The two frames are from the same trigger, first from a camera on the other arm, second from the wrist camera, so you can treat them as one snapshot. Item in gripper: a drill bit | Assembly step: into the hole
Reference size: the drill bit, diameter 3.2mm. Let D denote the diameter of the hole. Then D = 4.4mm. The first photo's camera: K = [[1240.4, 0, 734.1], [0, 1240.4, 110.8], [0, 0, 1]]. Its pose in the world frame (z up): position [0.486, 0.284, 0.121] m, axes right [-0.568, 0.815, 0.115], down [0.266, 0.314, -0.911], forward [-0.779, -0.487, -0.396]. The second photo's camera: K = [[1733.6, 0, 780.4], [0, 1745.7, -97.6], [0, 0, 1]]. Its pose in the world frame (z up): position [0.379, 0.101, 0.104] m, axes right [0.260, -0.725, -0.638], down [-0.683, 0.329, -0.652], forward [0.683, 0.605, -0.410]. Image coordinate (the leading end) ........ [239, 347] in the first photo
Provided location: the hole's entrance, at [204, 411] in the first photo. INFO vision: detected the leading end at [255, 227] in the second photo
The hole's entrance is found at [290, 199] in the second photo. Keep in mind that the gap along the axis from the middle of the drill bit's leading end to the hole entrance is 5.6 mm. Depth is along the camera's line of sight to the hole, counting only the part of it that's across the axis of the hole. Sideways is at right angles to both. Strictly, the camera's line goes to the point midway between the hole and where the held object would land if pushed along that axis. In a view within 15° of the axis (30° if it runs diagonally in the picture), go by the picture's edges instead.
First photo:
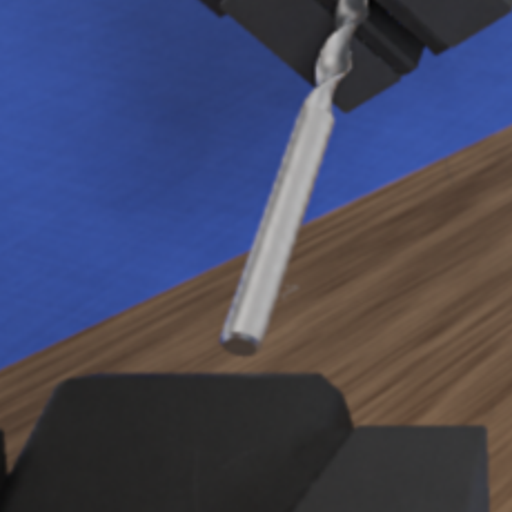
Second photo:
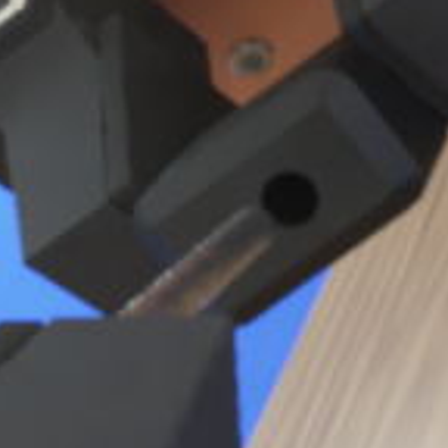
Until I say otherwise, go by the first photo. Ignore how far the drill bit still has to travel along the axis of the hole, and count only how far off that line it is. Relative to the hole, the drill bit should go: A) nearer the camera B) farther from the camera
B
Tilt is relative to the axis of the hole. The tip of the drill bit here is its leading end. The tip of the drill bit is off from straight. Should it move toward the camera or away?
toward
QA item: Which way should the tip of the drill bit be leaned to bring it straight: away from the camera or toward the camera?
The tip should be leaned 5° toward the camera.
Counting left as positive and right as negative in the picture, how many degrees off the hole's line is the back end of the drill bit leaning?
3°
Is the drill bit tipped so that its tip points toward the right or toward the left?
Its tip points toward the right.
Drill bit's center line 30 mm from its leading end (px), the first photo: [328, 81]
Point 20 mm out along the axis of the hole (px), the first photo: [281, 222]
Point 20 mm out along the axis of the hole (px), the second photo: [217, 304]
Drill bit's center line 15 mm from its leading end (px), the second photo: [182, 292]
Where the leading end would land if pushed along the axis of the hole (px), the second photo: [273, 201]
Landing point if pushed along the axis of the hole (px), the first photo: [216, 406]
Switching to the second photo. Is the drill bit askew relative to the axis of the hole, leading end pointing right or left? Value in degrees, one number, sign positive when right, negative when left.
+3
